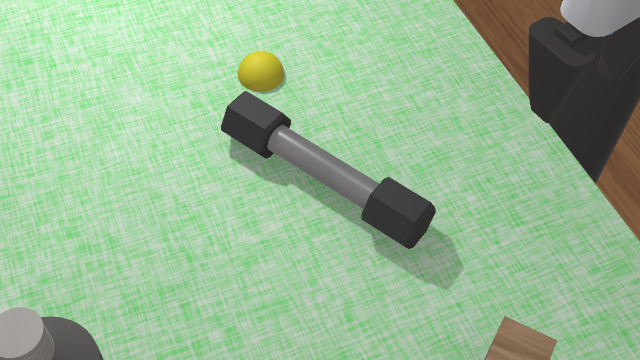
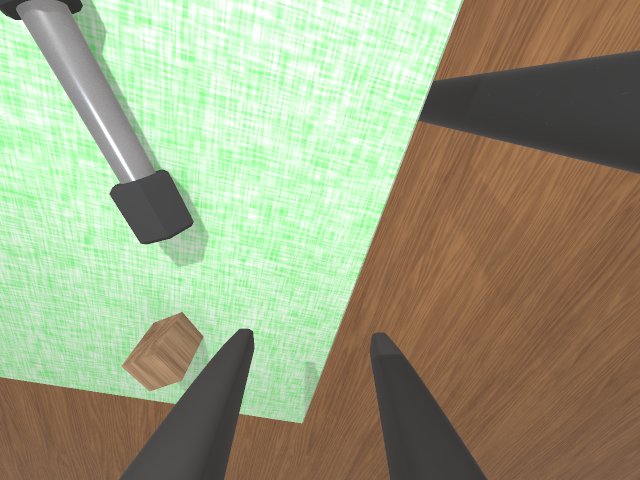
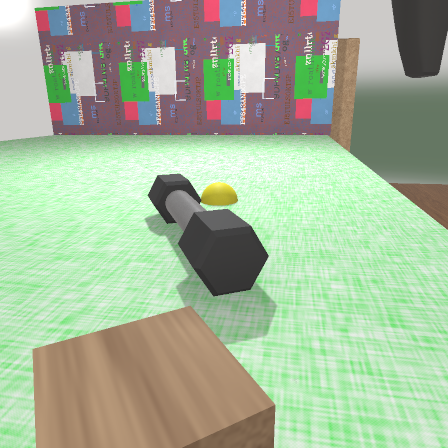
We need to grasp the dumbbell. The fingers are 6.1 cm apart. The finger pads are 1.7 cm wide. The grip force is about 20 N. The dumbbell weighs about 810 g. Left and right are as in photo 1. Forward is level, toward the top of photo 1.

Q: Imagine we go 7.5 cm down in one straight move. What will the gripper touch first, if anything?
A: Nothing
